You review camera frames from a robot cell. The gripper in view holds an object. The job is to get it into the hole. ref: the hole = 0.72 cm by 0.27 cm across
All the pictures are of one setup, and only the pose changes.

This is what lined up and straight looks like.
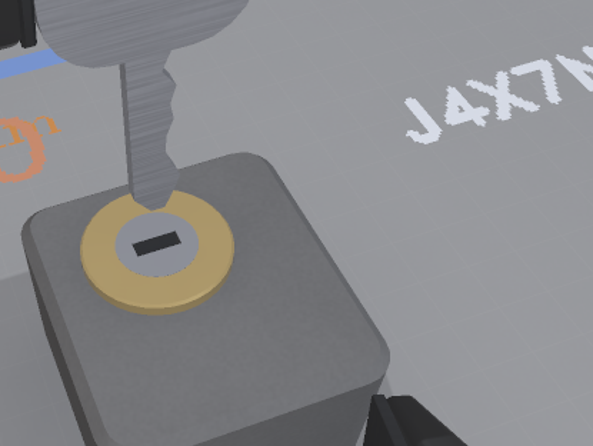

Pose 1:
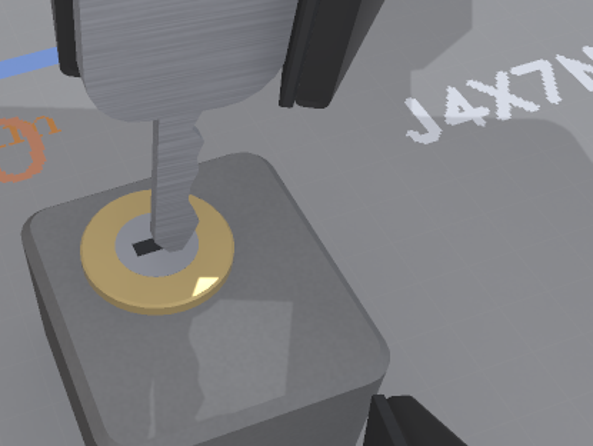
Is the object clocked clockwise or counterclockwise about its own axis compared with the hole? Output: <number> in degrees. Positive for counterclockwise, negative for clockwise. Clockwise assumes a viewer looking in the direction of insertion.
-3
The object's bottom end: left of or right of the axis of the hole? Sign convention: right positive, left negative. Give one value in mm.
2.6
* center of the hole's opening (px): (156,243)

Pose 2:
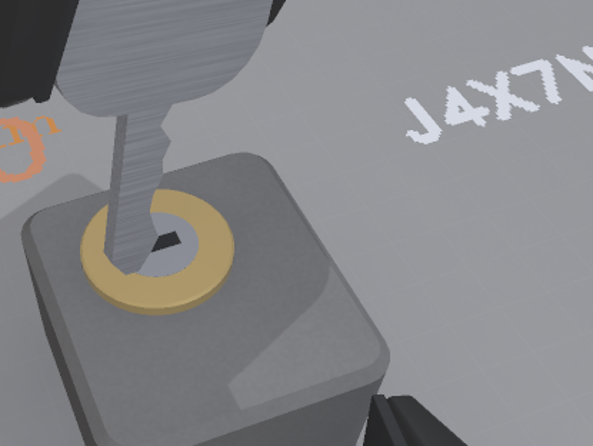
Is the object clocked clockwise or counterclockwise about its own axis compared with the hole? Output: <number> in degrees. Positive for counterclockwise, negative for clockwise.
8
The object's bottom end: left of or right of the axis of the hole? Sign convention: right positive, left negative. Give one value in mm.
-4.3
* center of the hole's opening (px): (156,243)

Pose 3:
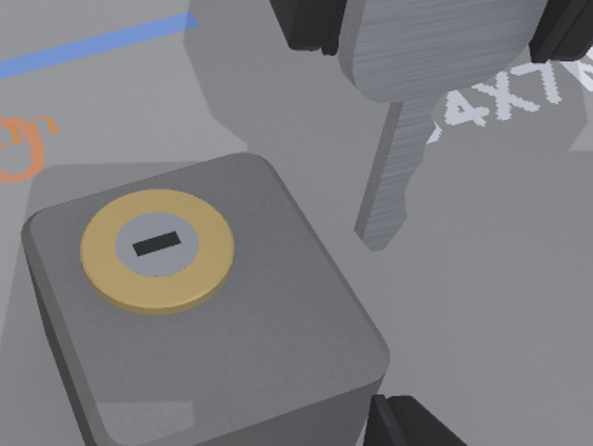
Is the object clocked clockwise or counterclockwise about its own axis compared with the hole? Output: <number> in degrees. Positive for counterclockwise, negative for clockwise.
0
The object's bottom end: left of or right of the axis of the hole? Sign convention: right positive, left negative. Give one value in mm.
32.1
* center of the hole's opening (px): (156,243)

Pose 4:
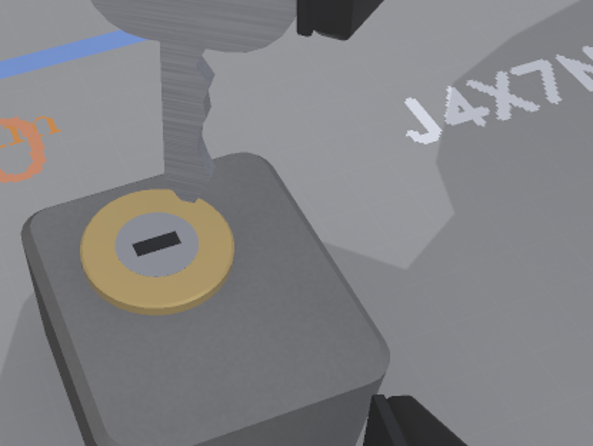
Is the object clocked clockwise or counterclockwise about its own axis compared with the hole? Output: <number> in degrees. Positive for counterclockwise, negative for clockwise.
-39
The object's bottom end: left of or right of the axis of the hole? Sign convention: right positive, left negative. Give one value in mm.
5.1
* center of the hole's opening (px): (156,243)

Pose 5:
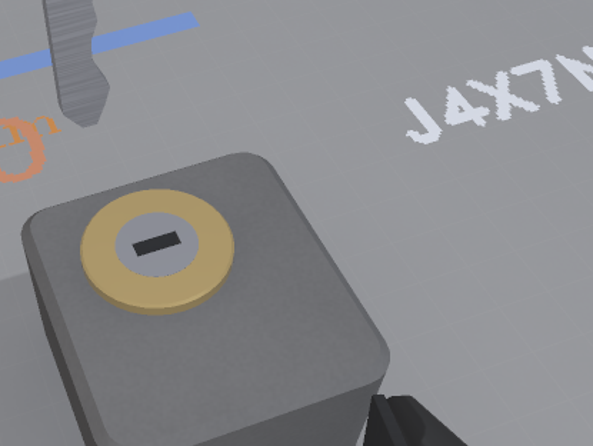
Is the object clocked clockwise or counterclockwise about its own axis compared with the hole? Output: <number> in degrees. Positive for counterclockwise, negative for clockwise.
0
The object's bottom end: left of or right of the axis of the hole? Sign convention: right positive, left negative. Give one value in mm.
-8.5
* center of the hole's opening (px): (156,243)

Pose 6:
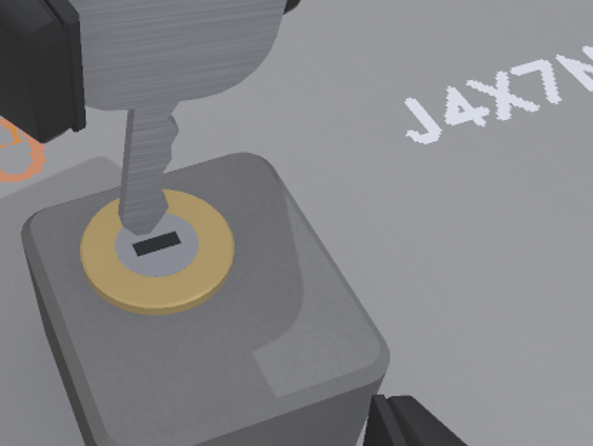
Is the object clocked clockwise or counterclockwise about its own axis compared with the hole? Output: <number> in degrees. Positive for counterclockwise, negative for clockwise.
-3
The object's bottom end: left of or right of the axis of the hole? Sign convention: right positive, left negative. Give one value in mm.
-2.2
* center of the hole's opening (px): (156,243)

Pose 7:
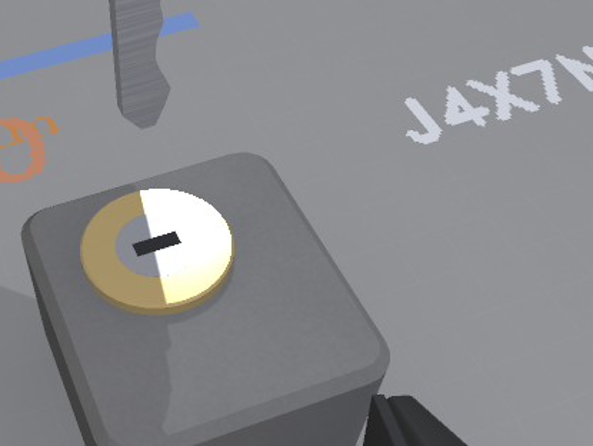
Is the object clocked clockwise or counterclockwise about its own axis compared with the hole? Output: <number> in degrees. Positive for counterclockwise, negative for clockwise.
0
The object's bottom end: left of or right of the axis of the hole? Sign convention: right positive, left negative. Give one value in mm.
-0.9
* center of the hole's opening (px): (156,243)
